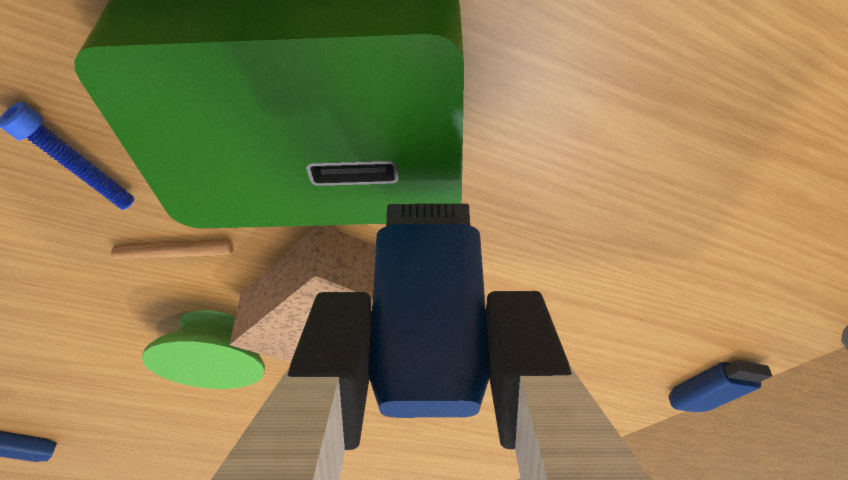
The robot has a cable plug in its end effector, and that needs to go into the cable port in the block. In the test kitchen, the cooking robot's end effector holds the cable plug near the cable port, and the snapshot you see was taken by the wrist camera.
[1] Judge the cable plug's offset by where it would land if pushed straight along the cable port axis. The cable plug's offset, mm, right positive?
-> 16.8 mm
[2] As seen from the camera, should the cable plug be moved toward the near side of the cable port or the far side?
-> near
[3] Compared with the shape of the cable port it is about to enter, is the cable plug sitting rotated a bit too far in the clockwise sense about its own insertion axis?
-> Yes
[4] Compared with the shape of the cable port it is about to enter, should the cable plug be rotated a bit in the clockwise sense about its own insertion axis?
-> No
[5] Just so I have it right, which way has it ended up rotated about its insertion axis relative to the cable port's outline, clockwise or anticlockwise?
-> Clockwise
